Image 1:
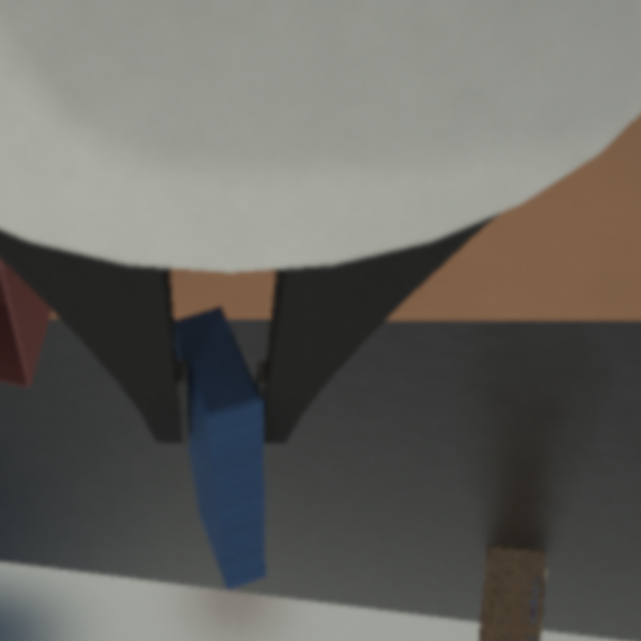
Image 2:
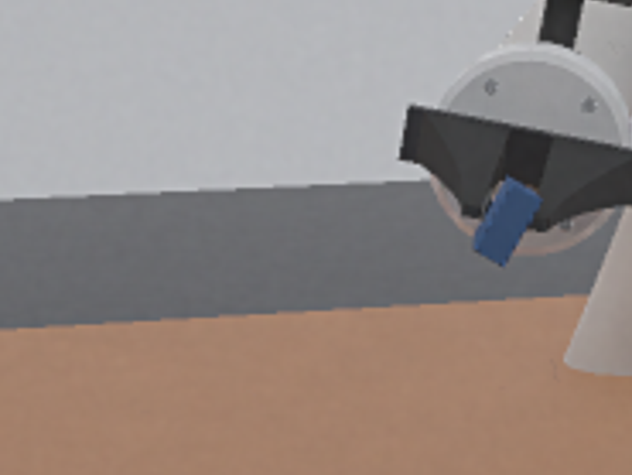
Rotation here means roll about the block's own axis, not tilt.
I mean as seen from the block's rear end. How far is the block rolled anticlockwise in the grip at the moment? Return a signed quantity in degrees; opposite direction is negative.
+19
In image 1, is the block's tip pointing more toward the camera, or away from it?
away
